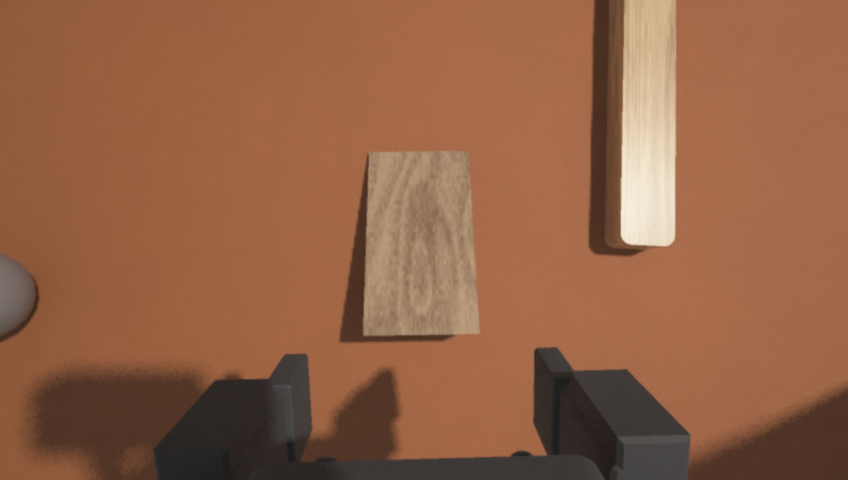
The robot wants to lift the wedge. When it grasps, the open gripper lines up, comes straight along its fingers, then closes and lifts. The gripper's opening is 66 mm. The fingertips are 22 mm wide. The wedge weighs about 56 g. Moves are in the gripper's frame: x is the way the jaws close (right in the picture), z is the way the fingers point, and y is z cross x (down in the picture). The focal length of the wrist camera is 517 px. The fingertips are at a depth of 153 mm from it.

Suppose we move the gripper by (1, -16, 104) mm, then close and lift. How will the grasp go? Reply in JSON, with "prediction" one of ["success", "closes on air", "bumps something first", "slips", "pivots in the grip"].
{"prediction": "success"}
